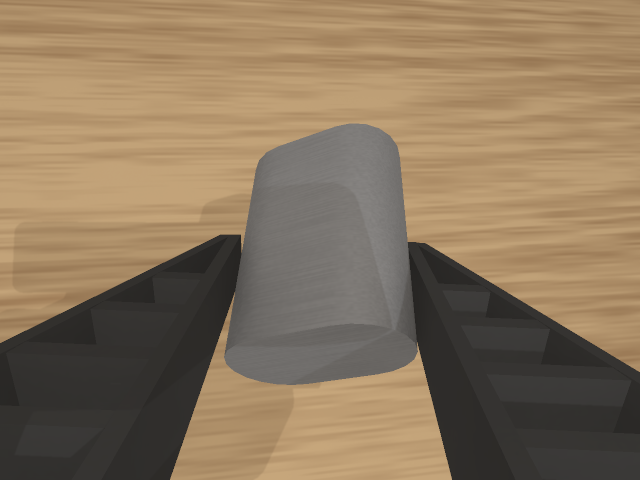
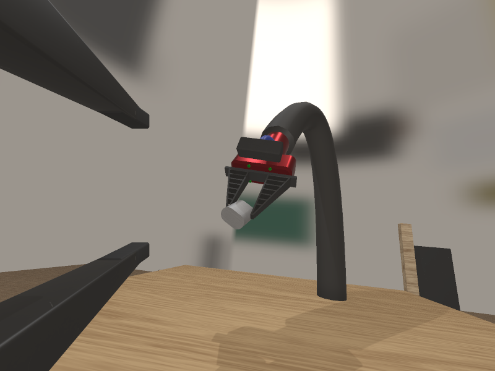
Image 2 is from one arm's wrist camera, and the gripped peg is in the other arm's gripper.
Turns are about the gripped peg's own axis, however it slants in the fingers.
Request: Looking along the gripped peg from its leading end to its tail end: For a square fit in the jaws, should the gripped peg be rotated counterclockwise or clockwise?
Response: Counterclockwise
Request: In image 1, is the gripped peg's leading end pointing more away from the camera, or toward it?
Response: Away
